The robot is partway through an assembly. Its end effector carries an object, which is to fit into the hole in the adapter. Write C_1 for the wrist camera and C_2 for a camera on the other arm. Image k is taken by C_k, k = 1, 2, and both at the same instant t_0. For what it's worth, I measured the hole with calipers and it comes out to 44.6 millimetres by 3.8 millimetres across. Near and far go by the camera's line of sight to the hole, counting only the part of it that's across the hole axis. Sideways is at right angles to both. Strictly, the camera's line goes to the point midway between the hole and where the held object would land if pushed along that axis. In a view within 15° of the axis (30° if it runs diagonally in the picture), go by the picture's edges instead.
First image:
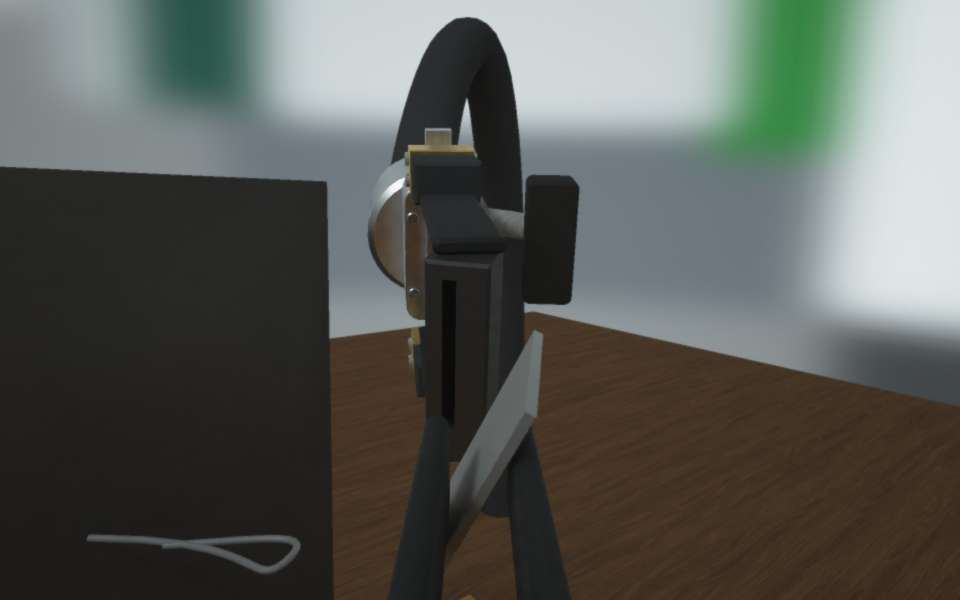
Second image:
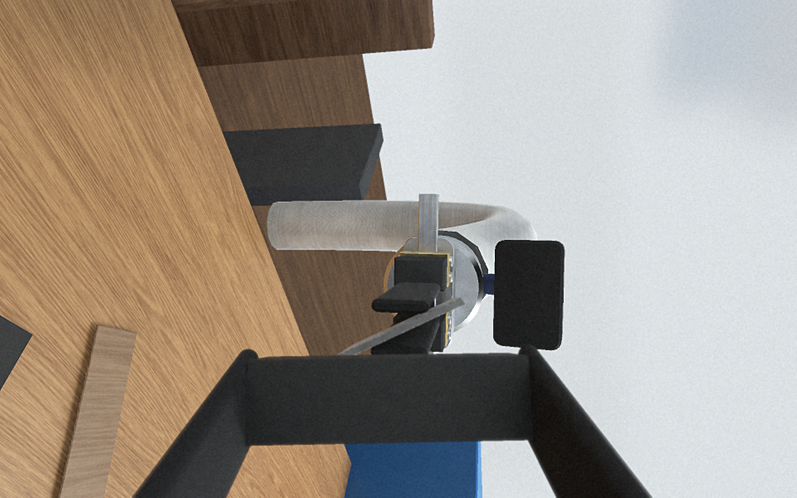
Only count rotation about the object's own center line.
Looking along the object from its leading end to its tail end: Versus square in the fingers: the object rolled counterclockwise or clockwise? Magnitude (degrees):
Counterclockwise, 26°
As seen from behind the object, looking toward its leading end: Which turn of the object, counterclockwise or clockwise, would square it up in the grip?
Counterclockwise
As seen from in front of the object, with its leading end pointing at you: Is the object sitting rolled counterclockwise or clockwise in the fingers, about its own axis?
Counterclockwise
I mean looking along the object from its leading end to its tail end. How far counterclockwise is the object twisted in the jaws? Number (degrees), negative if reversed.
26
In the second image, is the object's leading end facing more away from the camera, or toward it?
Toward
